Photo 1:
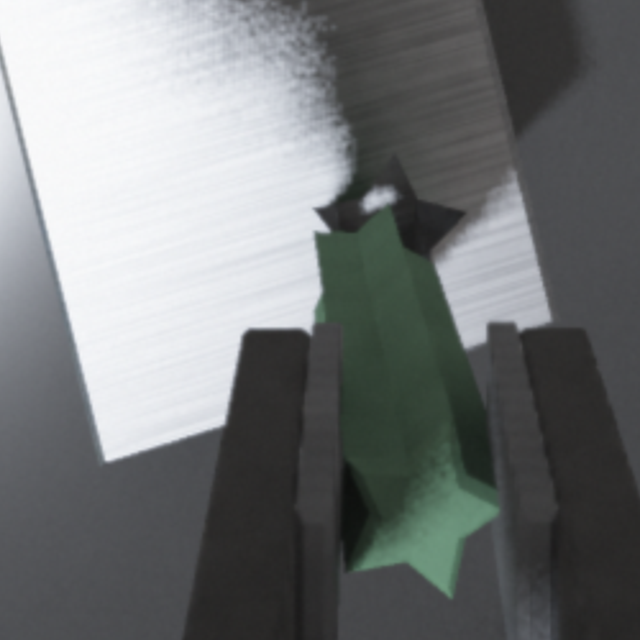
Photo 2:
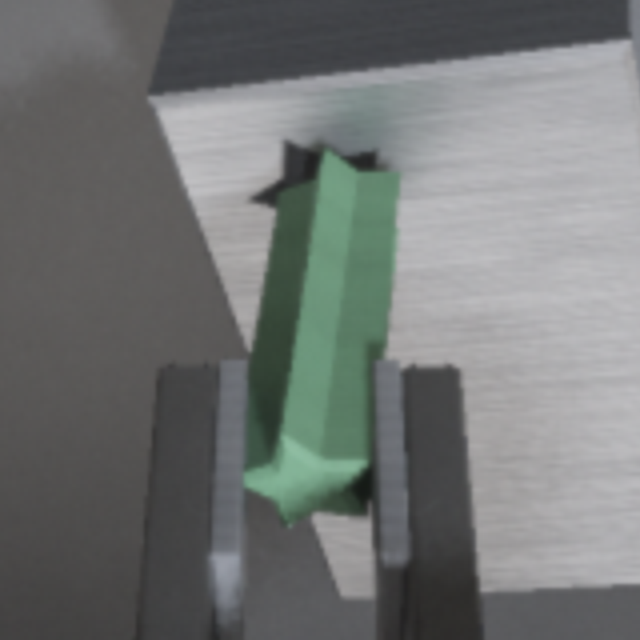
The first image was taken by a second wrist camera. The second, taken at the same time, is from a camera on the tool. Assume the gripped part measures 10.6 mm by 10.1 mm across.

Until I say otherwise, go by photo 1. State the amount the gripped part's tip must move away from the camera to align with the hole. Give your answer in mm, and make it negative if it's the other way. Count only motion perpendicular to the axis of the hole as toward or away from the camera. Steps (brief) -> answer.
Photo 1: leading end at (367, 264), hole at (388, 236)
Photo 2: leading end at (346, 192), hole at (324, 192)
Let g be the gap along the axis, d the offset away from photo 1's camera, and s the offset to the right in photo 1
s ≈ -2.3 mm
In photo 1 it looks 1.5 mm out along the axis: 0.42 g + 0.91 d + 0.02 s = 1.5
In photo 2 it looks -0.3 mm out along the axis: 0.69 g - 0.68 d + 0.25 s = -0.3
Solving: g = 1.4 mm, d = 1.0 mm
So: -1.0

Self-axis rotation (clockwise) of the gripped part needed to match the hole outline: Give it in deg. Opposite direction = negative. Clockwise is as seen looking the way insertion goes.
-14

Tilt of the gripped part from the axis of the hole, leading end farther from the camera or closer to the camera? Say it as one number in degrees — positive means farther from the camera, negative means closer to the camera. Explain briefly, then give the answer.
Leading end at (367, 264)
30 mm back along its center line: (423, 509)
If it were straight, that would be at (423, 509)
The difference has a component of 0.0 px farther from the camera
At about 17.21 px/mm, that's 0.0 / 17.21 = 0.0 mm
Its back end leans asin(0.0 / 30) = 0° that way
So: 0
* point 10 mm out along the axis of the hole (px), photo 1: (405, 295)
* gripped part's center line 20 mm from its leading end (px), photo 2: (321, 376)
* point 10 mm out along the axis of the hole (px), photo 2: (311, 278)
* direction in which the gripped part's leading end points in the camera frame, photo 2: [0.11, -0.62, 0.78]
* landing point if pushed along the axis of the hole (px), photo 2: (348, 180)
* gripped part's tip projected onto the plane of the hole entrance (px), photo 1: (365, 256)

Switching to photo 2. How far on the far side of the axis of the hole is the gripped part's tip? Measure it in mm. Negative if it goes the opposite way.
-1.8
